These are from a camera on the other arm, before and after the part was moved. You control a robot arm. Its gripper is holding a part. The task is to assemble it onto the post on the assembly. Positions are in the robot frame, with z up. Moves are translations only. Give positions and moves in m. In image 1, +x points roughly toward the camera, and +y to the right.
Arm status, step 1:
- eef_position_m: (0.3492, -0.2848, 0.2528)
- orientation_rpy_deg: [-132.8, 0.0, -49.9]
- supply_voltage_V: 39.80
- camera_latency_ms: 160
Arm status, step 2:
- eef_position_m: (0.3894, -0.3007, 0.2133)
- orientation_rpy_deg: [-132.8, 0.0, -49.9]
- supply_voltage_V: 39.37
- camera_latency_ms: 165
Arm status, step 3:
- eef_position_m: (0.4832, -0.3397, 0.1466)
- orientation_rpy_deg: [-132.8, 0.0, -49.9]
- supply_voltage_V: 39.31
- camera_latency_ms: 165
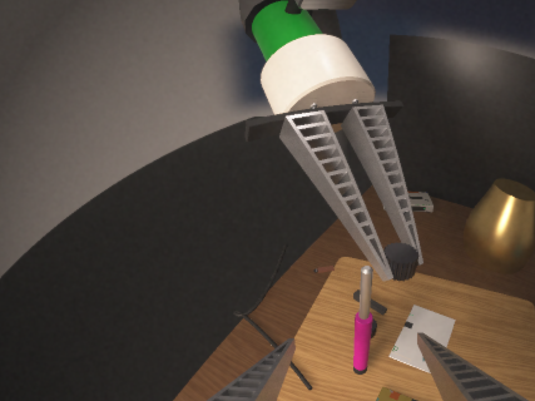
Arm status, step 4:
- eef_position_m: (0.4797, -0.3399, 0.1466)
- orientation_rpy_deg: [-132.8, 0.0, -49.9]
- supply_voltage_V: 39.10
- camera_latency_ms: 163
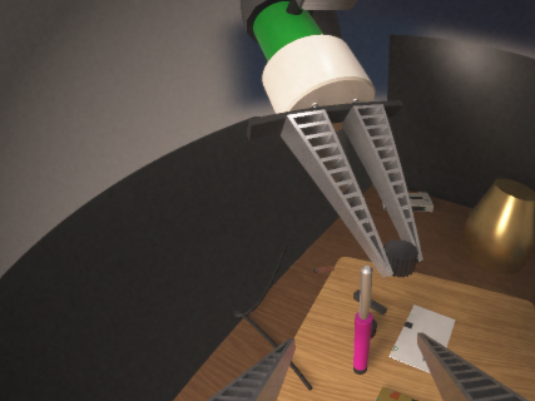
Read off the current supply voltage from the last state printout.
39.10 V
